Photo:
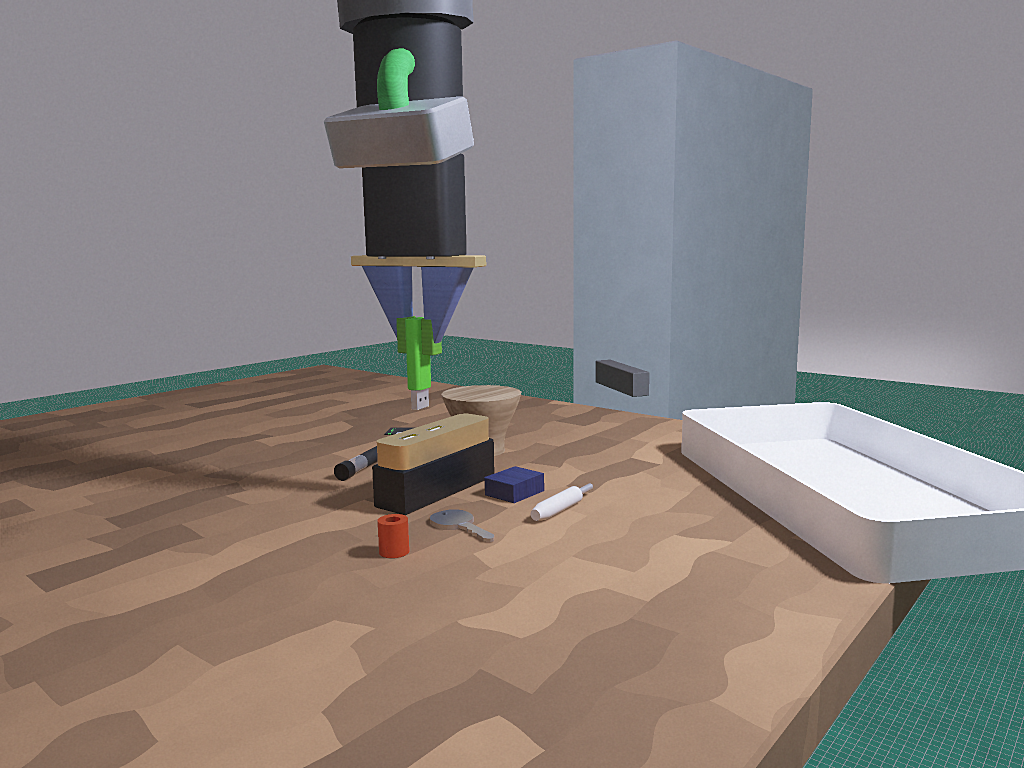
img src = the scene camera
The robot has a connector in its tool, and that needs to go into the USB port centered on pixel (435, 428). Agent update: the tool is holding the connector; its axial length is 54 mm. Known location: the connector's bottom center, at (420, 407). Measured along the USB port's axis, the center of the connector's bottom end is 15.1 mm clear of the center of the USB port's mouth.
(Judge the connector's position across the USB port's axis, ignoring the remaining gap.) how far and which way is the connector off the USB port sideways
8 mm left
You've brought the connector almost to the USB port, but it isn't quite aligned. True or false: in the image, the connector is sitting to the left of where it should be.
True
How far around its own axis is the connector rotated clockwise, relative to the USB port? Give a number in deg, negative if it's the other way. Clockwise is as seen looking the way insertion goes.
-6
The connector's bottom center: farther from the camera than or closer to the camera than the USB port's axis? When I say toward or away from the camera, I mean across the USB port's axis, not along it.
Closer
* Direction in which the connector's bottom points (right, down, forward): [0.02, 0.98, 0.20]
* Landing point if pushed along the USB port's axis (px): (421, 432)
